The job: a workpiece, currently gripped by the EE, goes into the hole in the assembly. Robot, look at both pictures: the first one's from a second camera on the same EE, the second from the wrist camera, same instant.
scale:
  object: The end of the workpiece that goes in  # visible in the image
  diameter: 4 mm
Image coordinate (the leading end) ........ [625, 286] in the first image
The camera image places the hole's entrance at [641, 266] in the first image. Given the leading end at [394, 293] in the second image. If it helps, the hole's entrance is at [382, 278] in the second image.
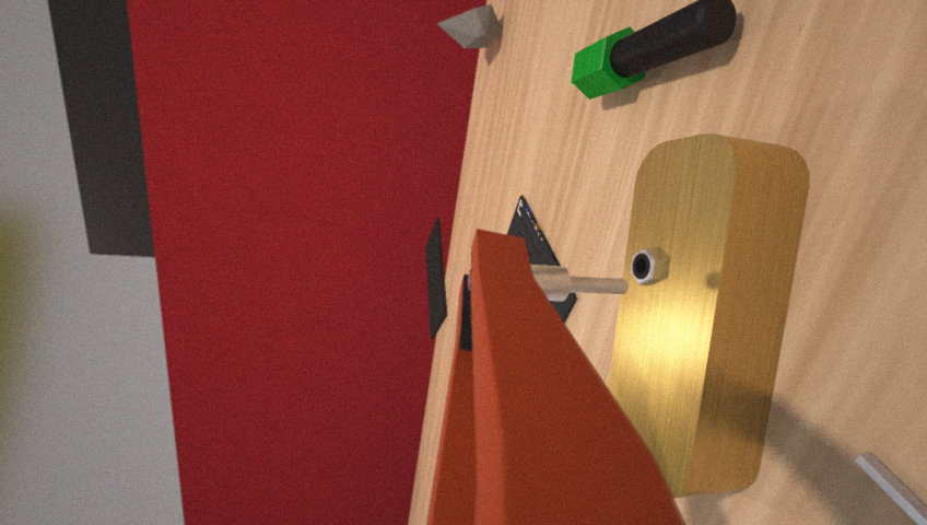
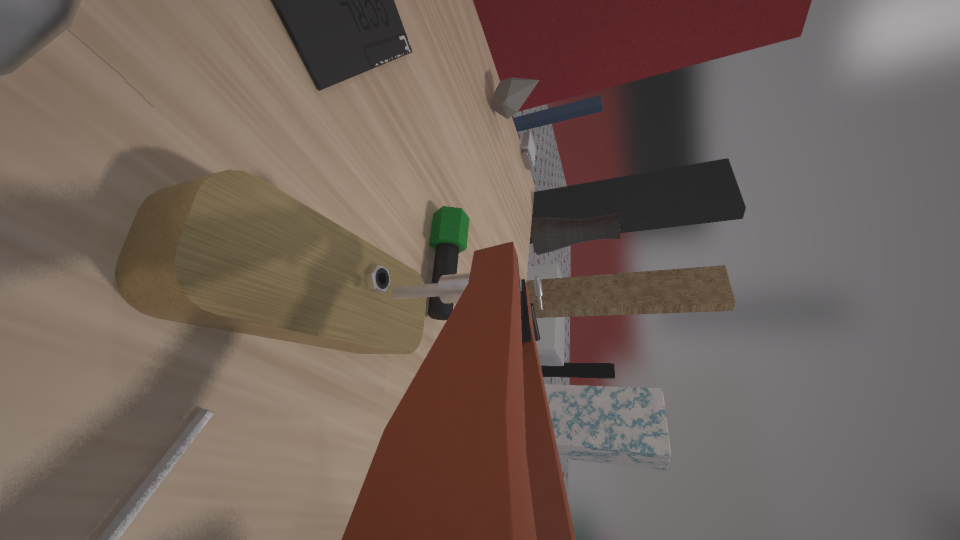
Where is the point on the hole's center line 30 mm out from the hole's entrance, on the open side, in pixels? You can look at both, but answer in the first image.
[542, 260]

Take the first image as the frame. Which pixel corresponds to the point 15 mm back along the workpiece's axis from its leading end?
[572, 284]

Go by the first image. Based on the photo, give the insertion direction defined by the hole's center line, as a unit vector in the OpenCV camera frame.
[0.96, 0.05, 0.27]

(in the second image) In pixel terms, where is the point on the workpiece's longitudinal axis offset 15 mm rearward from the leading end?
[436, 290]

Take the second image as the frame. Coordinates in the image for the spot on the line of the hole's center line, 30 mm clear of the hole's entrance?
[460, 271]

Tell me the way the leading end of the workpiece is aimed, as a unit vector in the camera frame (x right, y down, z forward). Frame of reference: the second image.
[-0.92, 0.09, 0.38]

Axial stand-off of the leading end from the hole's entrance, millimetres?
9.7 mm

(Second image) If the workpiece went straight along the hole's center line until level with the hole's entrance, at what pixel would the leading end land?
[370, 294]

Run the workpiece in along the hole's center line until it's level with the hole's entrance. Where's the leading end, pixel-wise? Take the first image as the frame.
[656, 288]

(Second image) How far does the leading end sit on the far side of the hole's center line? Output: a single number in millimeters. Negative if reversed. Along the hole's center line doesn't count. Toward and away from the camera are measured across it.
-6.8

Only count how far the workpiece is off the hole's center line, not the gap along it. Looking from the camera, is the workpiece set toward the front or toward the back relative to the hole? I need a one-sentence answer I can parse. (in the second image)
It is set toward the front.

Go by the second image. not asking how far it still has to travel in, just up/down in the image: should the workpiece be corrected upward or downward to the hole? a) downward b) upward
b
